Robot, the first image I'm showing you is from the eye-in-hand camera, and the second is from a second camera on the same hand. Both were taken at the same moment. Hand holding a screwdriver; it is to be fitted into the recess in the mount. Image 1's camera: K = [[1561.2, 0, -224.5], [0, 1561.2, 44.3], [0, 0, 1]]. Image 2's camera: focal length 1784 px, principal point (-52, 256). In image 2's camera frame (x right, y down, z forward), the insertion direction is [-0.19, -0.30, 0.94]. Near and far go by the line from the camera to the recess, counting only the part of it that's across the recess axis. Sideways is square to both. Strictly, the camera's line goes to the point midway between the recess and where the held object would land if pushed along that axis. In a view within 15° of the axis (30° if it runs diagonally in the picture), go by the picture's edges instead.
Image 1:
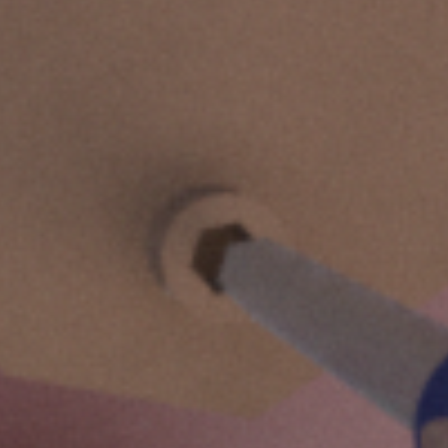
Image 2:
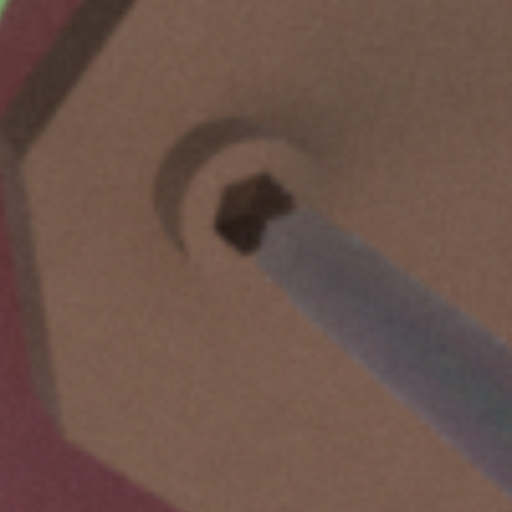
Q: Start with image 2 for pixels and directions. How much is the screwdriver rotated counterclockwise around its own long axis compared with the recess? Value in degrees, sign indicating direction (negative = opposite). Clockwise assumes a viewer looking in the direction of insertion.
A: 0
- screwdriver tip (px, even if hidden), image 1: (253, 272)
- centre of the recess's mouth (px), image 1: (227, 258)
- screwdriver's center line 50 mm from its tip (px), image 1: (396, 358)
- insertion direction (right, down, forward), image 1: [0.04, -0.01, 1.00]
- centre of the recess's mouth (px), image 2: (254, 214)
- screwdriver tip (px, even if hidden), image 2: (294, 247)
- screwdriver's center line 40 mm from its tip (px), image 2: (465, 382)
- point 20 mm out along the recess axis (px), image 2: (321, 267)
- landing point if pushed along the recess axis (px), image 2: (254, 215)
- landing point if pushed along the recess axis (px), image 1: (228, 258)
